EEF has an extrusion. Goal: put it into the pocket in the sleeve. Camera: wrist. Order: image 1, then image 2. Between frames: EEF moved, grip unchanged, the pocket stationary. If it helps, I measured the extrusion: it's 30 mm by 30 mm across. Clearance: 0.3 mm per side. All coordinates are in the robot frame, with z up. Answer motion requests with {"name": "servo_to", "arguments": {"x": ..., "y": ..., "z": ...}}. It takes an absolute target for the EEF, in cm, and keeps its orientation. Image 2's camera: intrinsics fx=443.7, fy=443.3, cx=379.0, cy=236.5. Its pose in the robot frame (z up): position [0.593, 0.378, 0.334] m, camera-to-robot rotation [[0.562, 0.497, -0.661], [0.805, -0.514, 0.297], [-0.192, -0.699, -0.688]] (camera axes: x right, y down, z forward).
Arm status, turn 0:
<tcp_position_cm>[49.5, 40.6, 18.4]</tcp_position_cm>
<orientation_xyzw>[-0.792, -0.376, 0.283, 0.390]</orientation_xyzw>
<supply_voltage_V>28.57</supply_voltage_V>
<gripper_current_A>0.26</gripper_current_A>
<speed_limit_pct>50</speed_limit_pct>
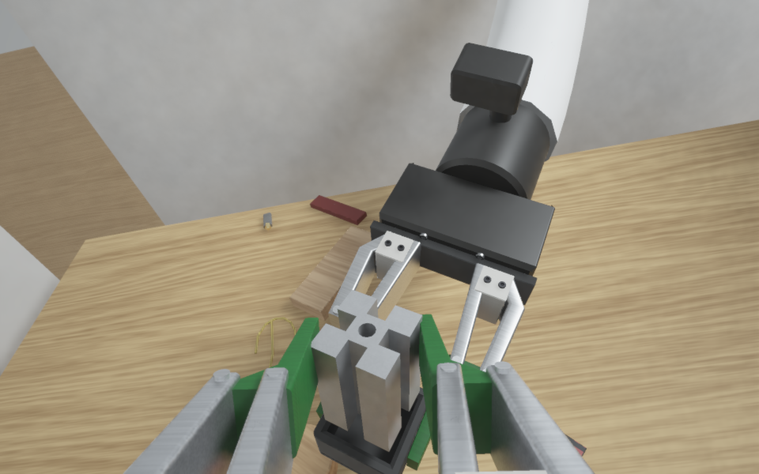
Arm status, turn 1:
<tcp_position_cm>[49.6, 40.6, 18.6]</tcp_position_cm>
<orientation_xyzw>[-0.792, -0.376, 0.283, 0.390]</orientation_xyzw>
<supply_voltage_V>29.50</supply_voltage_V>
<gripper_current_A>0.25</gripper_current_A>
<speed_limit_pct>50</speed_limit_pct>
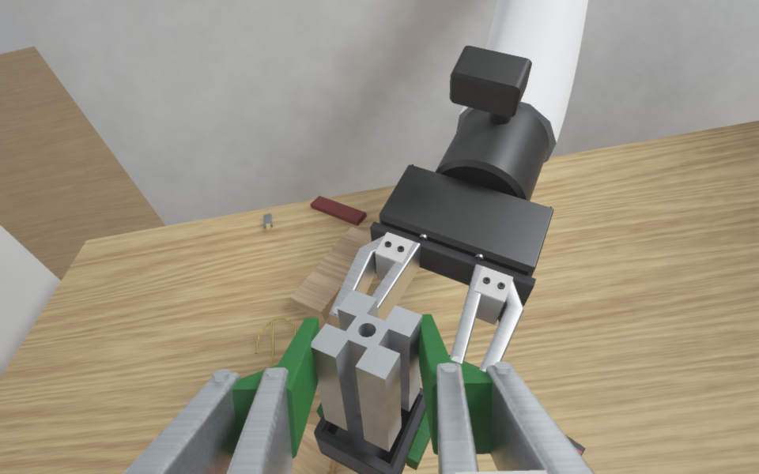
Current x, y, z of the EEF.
[49.6, 40.6, 18.6]
